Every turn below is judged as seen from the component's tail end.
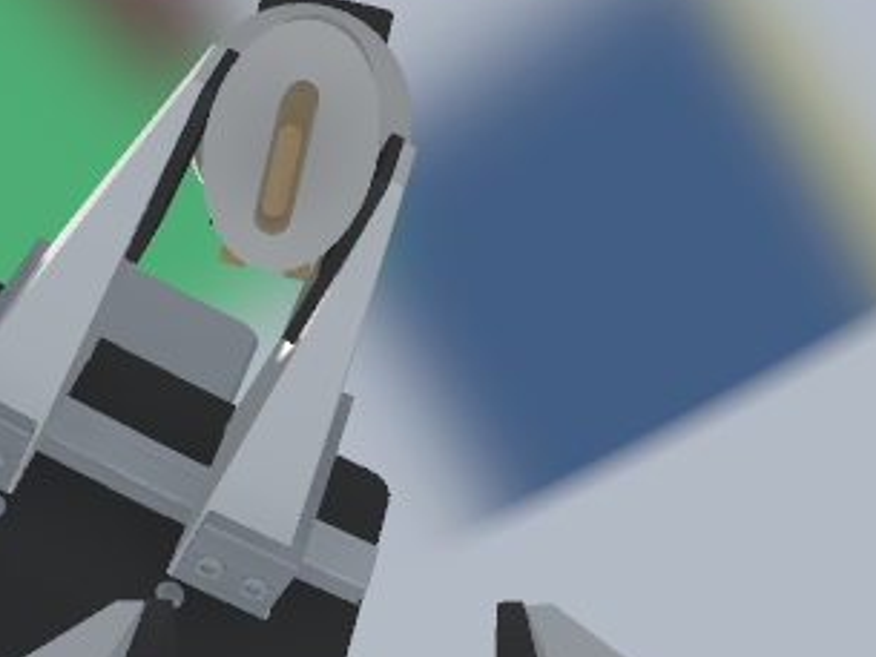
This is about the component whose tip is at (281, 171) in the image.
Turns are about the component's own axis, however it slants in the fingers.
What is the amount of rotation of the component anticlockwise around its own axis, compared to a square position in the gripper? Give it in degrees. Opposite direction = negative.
-14
